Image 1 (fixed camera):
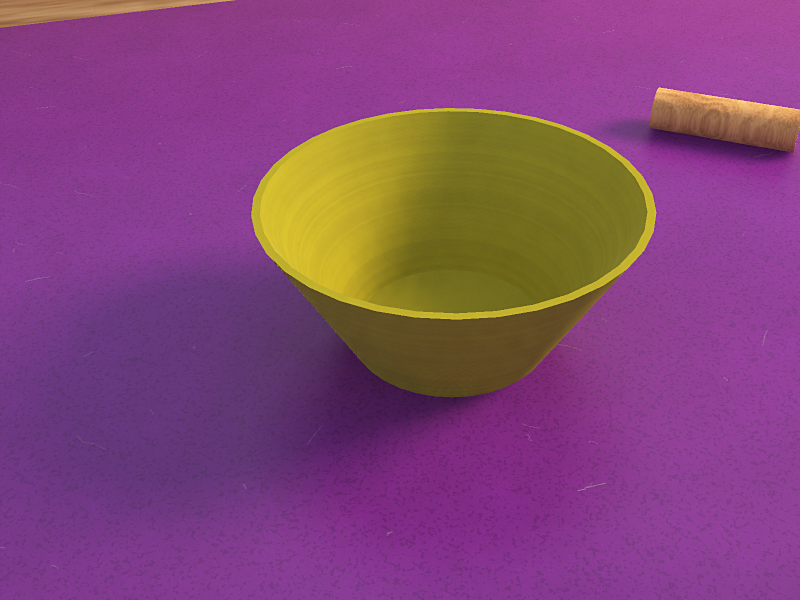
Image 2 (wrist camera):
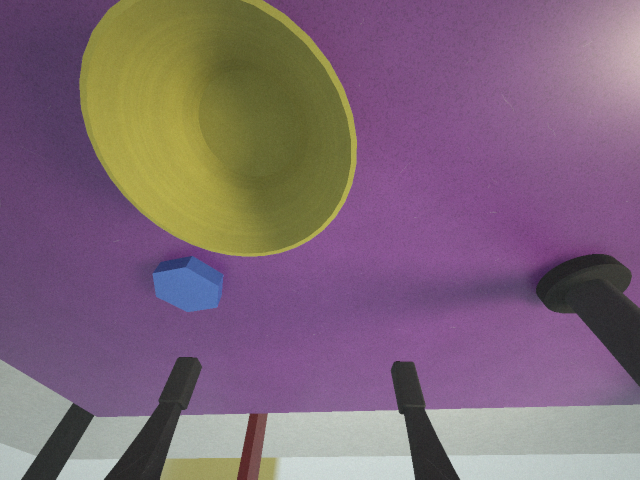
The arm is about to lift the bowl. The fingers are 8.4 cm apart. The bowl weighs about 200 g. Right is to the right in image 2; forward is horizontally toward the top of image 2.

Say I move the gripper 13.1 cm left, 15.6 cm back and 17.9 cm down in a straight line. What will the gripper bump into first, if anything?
The bowl
